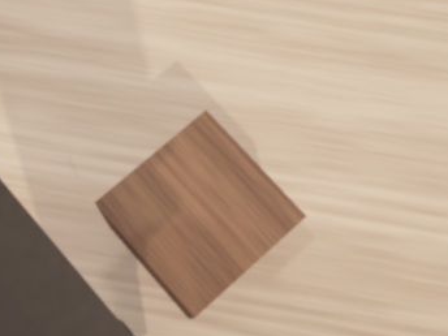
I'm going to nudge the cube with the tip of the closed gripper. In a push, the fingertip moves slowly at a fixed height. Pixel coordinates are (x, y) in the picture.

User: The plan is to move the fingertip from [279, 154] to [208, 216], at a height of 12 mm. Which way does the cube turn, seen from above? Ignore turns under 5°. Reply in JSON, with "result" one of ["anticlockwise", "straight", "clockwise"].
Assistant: {"result": "straight"}
